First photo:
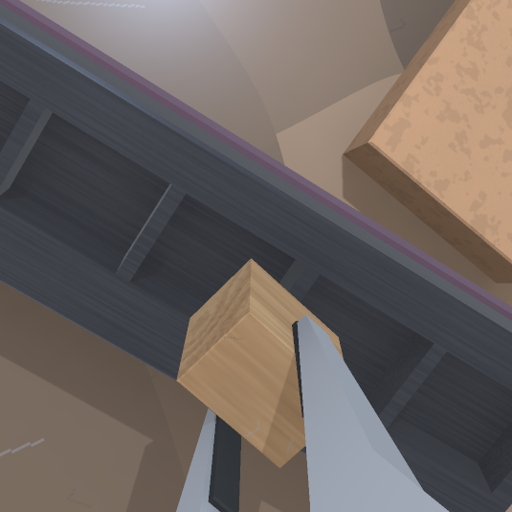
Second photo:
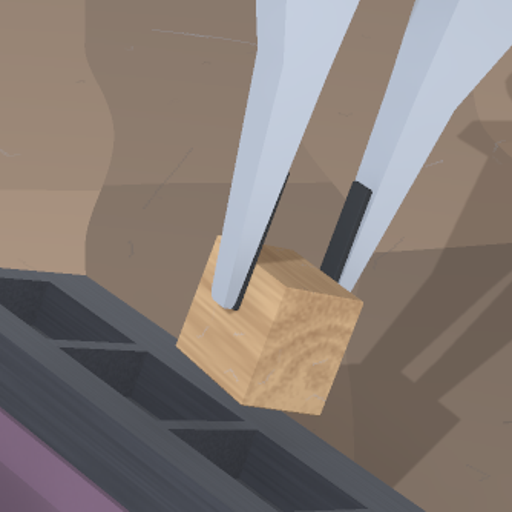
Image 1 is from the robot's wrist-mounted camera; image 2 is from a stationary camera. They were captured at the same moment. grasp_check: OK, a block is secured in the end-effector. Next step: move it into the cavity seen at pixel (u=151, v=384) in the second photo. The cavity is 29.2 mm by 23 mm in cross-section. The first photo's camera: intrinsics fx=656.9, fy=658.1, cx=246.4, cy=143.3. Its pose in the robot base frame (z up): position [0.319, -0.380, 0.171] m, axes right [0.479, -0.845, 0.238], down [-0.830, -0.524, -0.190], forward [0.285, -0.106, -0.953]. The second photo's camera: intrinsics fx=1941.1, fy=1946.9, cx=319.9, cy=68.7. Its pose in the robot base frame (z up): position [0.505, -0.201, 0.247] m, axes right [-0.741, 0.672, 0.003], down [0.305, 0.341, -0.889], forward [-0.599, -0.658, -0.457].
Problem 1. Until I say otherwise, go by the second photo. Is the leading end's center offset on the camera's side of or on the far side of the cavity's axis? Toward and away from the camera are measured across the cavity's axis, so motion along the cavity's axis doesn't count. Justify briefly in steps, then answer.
The second photo: leading end at (246, 381), cavity at (151, 384)
The first photo: leading end at (264, 326), cavity at (346, 350)
Let g be the gap along the axis, d the offset away from the second photo's camera, and s the offset to the right in the second photo
s ≈ 15.8 mm
In the second photo it looks 6.1 mm out along the axis: 0.95 g + 0.3 d - 0.01 s = 6.1
In the first photo it looks -7.7 mm out along the axis: 0.51 g + 0.85 d - 0.08 s = -7.7
Solving: g = 11.1 mm, d = -14.2 mm
Answer: Camera's side

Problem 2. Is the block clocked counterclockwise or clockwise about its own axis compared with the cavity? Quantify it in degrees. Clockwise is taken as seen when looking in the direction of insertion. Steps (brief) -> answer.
Across its leading end, its midline runs from (207, 375) to (284, 387)
Matched to the cavity, that would run from (212, 379) to (279, 382)
So it's rolled about 11° clockwise
Answer: Clockwise, 11°

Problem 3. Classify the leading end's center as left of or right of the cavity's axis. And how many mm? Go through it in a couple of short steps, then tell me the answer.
Leading end at (246, 381), cavity at (151, 384)
Gap along the axis ≈ 10.9 mm
Pushed straight in, it lands at (225, 437)
Its miss has a component of 87.9 px right
Scale that way ≈ 5.57 px/mm
Offset = 87.9 / 5.57 = 15.8 mm
Answer: Right, 15.8 mm

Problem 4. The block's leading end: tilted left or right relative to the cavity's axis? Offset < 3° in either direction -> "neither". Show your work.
Leading end at (246, 381)
20 mm back along its center line: (286, 276)
If it were straight, that would be at (285, 276)
The difference has a component of 0.8 px right
At about 5.75 px/mm, that's 0.8 / 5.75 = 0.1 mm
Its rear end leans asin(0.1 / 20) = 0° that way
Answer: neither
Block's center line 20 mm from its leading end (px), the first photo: (265, 386)
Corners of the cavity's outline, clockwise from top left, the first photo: (319, 274), (434, 343), (372, 423), (260, 358)
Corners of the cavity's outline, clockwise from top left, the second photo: (57, 347), (147, 351), (245, 421), (155, 420)
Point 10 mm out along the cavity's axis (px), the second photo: (169, 334)
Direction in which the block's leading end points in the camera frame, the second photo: [-0.35, 0.93, 0.12]
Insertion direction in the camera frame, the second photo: [-0.35, 0.93, 0.13]
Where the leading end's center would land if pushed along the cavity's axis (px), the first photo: (263, 301)
